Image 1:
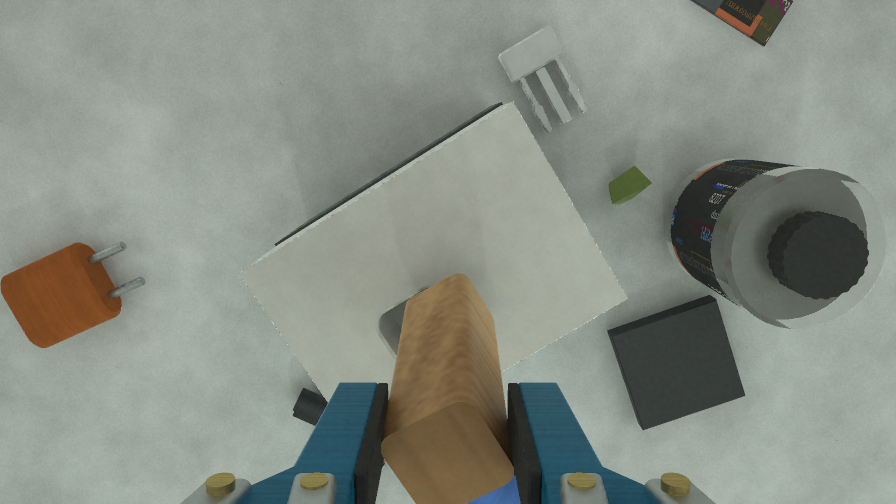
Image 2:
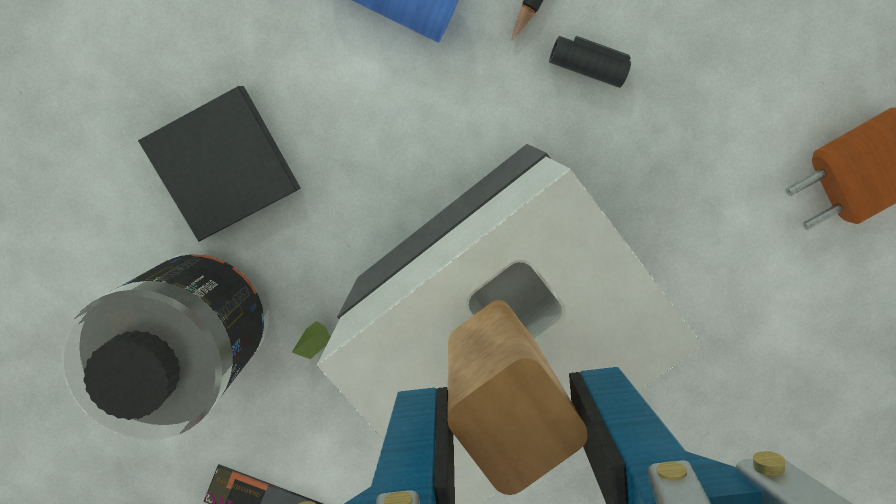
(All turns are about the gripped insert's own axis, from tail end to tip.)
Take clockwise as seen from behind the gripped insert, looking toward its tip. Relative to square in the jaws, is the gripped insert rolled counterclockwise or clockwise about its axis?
Counterclockwise

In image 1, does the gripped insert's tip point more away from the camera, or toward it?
Away
